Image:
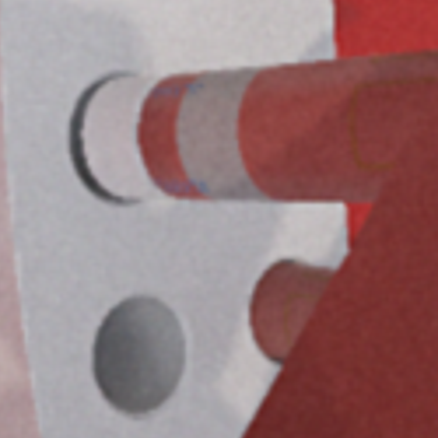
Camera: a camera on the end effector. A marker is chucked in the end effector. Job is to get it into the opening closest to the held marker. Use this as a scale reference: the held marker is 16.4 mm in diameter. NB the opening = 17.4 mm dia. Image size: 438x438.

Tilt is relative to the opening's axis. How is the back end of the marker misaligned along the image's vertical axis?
Tilted up

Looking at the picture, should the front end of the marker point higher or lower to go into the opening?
higher

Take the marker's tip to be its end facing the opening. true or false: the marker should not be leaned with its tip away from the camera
false
